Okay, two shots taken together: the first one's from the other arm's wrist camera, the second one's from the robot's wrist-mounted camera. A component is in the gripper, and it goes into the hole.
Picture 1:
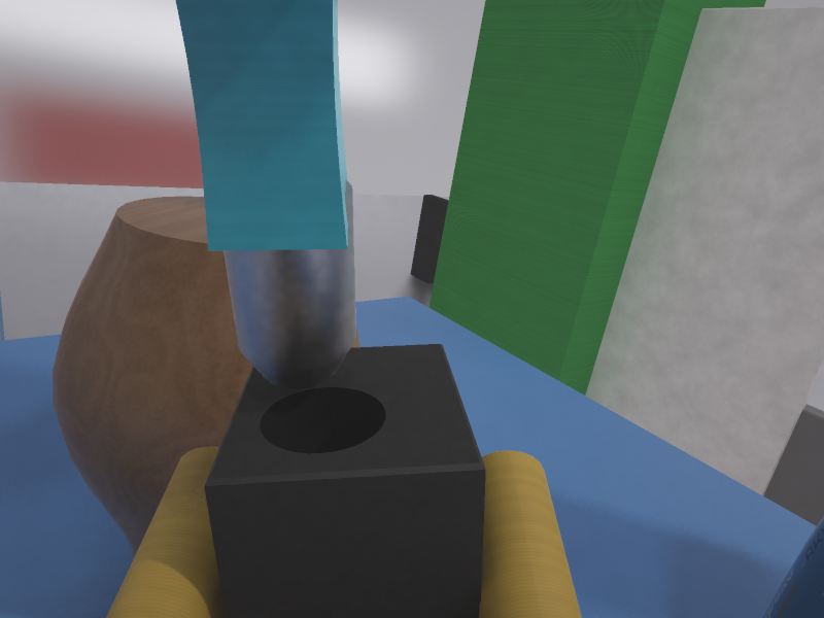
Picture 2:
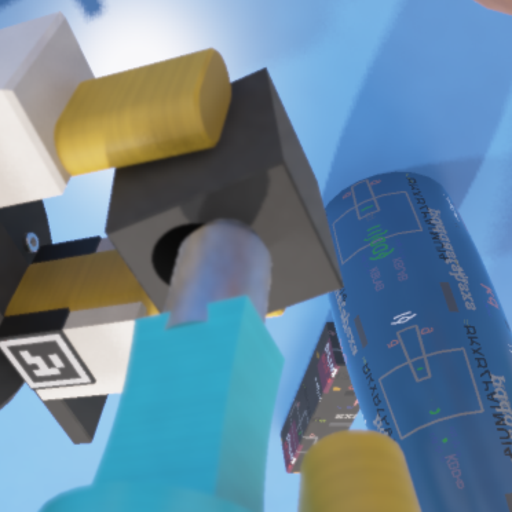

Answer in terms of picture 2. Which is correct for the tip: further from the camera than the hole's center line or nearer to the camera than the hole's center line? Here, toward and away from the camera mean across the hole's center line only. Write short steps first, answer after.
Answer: Picture 2: tip at [228, 242], hole at [195, 259]
Picture 1: tip at [300, 364], hole at [323, 416]
Let g be the gap along the axis, d the offset away from picture 2's camera, and s the offset to the right in picture 2
s ≈ 5.3 mm
In picture 2 it looks -2.5 mm out along the axis: 0.61 g + 0.79 d - 0.03 s = -2.5
In picture 1 it looks 6.7 mm out along the axis: 0.86 g - 0.25 d + 0.44 s = 6.7
Solving: g = 3.4 mm, d = -5.6 mm
Answer: Nearer
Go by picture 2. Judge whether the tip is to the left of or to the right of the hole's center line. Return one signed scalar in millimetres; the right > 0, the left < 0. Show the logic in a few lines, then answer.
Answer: Tip at [228, 242], hole at [195, 259]
Gap along the axis ≈ 3.5 mm
Pushed straight in, it lands at [228, 229]
Its miss has a component of 33.2 px to the right
Scale that way ≈ 6.29 px/mm
Offset = 33.2 / 6.29 = 5.3 mm
Answer: +5.3
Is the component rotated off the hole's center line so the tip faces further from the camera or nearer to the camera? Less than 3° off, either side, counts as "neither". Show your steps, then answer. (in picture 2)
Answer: Tip at [228, 242]
30 mm back along its center line: [197, 404]
If it were straight, that would be at [238, 389]
The difference has a component of 16.6 px further from the camera
At about 5.59 px/mm, that's 16.6 / 5.59 = 3.0 mm
Its tail end leans asin(3.0 / 30) = 6° that way, so its tip points nearer to the camera
Answer: Nearer
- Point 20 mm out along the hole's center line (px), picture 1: [310, 247]
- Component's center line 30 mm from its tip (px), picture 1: [278, 115]
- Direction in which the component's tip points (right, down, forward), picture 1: [-0.02, 0.86, 0.51]
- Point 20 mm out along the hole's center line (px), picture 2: [196, 346]
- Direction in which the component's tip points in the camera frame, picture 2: [0.15, -0.67, 0.73]
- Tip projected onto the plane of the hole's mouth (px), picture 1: [302, 388]
